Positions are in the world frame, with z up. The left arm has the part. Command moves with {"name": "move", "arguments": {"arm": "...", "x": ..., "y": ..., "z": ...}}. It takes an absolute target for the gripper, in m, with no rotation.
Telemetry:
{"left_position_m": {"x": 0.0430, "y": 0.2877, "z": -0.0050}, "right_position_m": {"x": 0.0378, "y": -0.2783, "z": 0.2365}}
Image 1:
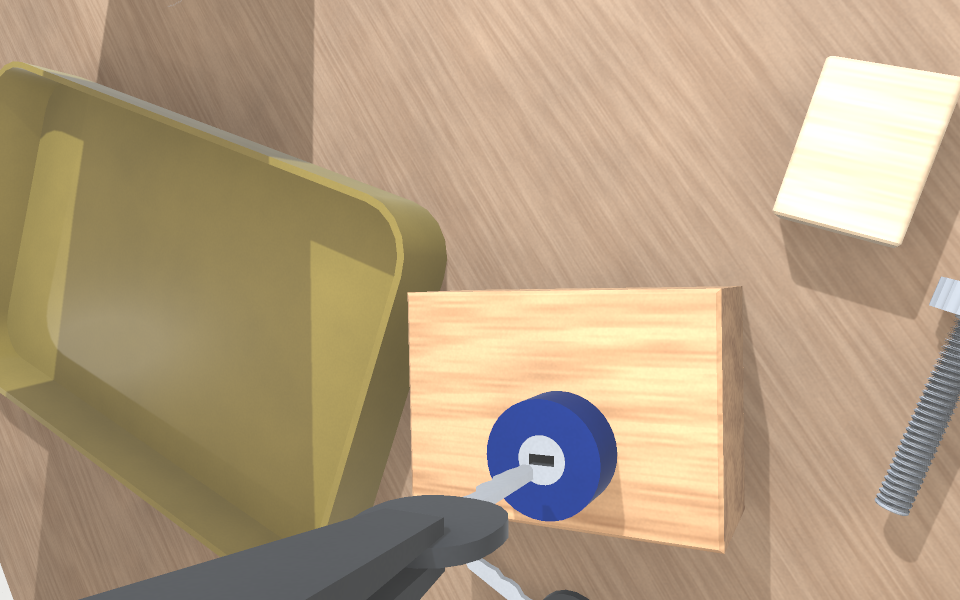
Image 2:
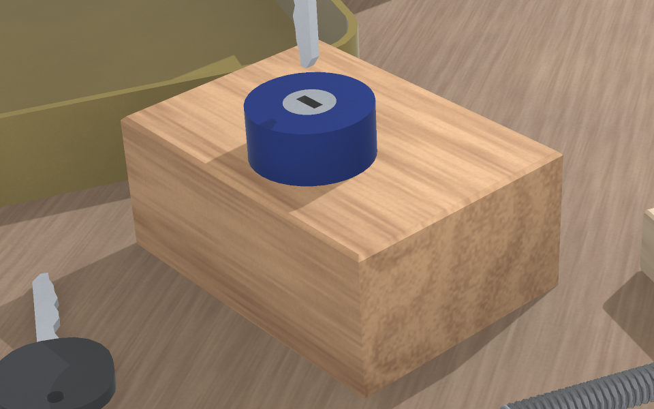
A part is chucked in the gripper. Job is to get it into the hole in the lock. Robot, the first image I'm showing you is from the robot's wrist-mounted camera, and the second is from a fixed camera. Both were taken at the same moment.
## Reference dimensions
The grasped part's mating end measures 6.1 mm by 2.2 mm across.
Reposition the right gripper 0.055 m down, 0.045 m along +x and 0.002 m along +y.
{"name": "move", "arguments": {"arm": "right", "x": 0.0828, "y": -0.2763, "z": 0.1815}}
